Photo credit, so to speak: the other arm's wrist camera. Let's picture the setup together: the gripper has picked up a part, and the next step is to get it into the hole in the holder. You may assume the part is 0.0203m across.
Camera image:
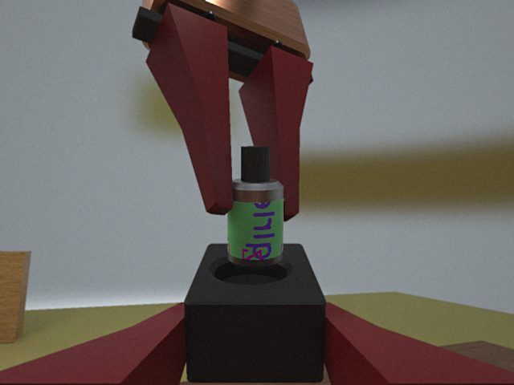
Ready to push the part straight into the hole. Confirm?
Yes. It's lined up and straight, so slide it straight in.
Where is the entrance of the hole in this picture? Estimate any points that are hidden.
(250, 267)
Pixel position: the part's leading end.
(255, 261)
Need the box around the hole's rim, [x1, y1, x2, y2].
[214, 254, 287, 282]
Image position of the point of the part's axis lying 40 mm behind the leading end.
(255, 153)
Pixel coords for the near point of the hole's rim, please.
(250, 282)
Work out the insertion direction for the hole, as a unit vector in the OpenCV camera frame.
[0.00, 0.99, 0.16]
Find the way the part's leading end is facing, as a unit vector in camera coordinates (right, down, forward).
[0.00, 0.99, 0.16]
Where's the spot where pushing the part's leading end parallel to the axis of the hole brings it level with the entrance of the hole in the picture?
(255, 266)
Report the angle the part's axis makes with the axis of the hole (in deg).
0 deg
